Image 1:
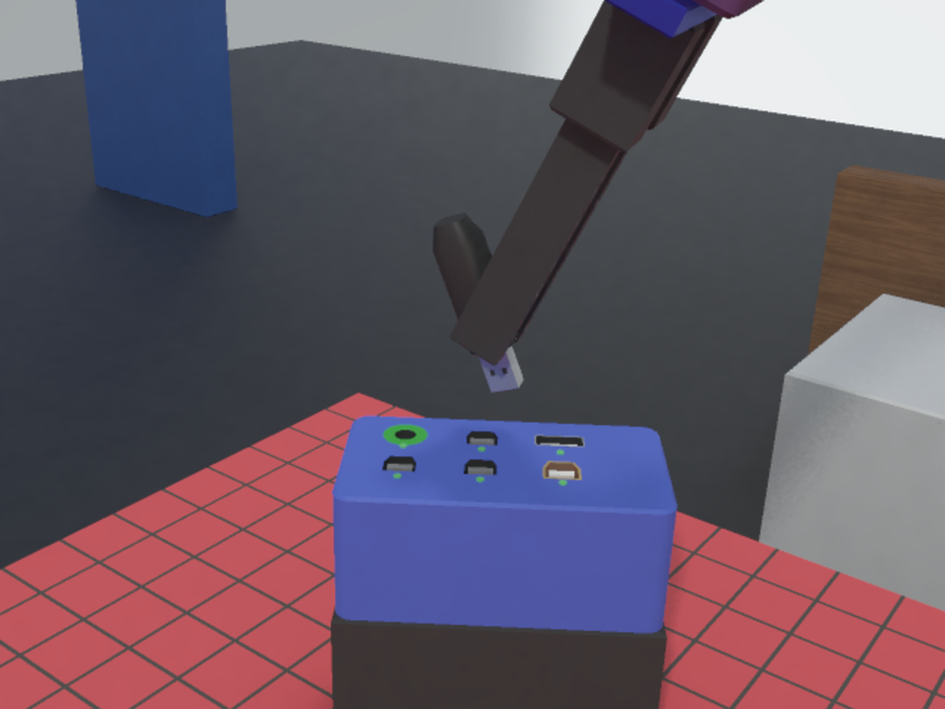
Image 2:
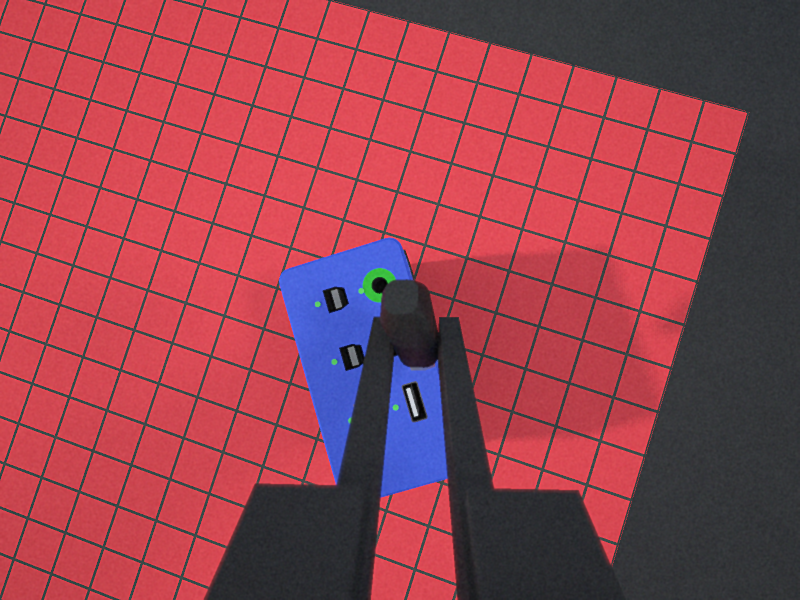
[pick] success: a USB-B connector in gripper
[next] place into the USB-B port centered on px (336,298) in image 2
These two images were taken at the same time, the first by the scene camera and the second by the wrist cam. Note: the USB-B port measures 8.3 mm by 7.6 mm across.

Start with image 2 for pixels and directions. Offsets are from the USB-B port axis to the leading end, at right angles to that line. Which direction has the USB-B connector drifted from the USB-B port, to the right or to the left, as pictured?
It has drifted to the right.

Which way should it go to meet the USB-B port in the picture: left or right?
Left

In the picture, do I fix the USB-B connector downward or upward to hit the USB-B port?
Fix it upward in the picture.

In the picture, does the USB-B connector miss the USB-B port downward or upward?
It misses downward in the picture.

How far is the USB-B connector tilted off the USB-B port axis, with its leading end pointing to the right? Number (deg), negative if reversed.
5

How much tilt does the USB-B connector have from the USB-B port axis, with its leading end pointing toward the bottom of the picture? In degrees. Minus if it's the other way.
20

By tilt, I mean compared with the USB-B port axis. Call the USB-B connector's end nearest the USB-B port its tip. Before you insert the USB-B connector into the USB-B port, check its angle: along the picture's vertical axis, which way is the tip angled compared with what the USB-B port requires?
Down

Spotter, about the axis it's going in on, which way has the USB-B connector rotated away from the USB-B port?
Clockwise

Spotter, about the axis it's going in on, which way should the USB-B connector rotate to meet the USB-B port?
Counterclockwise

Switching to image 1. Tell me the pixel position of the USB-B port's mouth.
(399, 463)

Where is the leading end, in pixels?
(509, 384)

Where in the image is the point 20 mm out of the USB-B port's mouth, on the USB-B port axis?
(400, 392)

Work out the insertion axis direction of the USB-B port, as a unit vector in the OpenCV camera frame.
[-0.03, 0.91, 0.40]

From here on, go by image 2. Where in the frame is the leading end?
(423, 358)

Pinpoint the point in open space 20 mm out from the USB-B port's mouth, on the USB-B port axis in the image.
(322, 294)

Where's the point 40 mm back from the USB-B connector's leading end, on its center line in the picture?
(406, 309)

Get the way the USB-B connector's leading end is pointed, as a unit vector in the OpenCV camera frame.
[0.15, 0.39, 0.91]

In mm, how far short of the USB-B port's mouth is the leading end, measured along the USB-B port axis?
13 mm

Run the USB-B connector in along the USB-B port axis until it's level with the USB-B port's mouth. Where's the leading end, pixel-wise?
(424, 355)

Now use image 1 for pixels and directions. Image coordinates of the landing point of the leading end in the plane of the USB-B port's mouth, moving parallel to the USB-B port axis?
(507, 425)

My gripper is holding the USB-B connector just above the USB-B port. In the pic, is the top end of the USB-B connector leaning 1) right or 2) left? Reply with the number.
2

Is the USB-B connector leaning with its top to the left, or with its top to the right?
Top to the left

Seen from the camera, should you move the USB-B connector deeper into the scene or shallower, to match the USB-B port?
Shallower

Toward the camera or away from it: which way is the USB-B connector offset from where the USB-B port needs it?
Away
